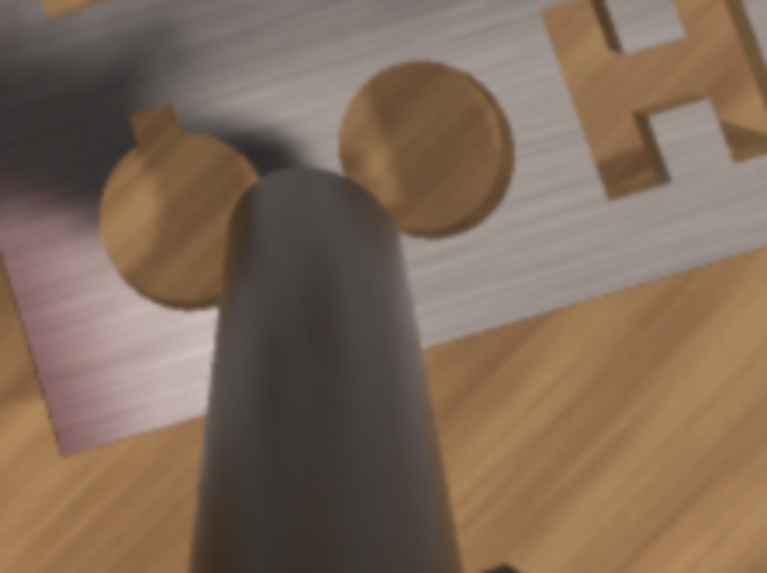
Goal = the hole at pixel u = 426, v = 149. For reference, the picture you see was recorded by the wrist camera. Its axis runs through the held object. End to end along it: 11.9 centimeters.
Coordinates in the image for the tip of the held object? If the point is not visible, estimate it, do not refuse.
(313, 245)
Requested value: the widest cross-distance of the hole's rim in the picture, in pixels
183 px
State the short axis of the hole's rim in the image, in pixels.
171 px
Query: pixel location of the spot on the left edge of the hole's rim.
(338, 148)
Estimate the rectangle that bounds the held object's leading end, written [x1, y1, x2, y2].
[240, 175, 389, 315]
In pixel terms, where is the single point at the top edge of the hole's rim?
(422, 60)
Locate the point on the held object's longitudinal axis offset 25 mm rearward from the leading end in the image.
(316, 318)
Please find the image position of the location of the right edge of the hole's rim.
(515, 150)
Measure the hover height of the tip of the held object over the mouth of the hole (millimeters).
13 mm
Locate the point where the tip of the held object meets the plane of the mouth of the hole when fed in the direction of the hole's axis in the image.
(289, 222)
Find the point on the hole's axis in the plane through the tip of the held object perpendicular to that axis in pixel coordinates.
(459, 167)
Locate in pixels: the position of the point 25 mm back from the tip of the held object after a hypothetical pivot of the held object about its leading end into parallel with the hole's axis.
(370, 297)
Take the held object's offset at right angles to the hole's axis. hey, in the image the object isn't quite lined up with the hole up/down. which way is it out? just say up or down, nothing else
down
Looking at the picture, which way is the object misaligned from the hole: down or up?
Down
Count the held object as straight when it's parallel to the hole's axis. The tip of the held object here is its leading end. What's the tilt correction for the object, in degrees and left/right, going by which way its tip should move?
17° left
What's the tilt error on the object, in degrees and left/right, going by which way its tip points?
17° right
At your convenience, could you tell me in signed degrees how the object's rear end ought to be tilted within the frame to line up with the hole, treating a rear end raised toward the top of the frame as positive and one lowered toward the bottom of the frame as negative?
+8°
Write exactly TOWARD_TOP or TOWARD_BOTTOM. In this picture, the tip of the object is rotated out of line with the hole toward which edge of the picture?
TOWARD_TOP
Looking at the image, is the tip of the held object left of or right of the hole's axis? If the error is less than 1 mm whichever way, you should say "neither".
Left
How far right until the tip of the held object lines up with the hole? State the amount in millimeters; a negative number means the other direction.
23
